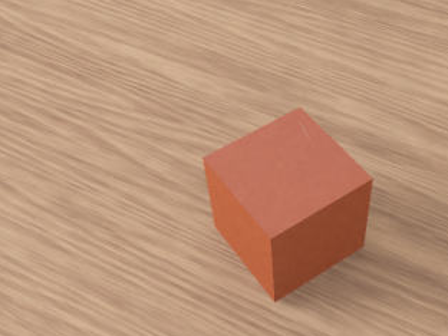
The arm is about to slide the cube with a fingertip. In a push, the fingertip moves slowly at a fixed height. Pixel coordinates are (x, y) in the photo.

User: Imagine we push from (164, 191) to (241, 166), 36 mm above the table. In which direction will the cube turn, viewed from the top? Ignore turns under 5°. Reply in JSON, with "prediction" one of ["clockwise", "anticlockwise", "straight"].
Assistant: {"prediction": "clockwise"}
